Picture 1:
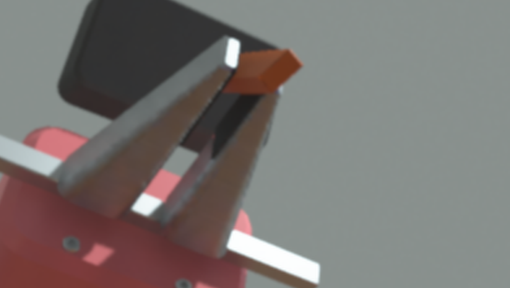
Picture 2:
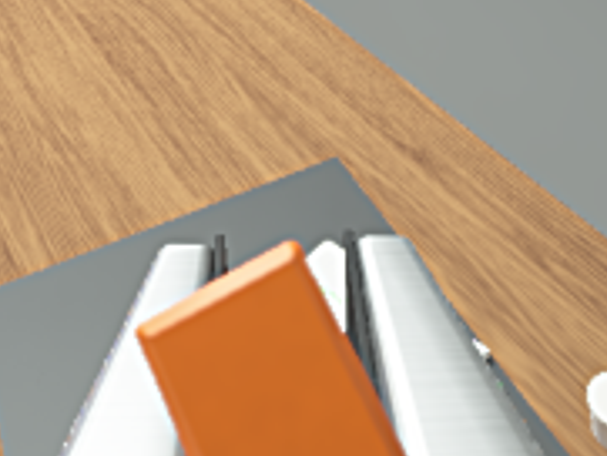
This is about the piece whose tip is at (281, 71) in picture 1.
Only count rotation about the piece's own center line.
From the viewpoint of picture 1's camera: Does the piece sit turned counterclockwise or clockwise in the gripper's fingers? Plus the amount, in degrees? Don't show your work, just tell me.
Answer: clockwise, 25°

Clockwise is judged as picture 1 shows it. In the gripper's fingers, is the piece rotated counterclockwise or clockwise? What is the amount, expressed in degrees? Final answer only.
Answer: clockwise, 25°
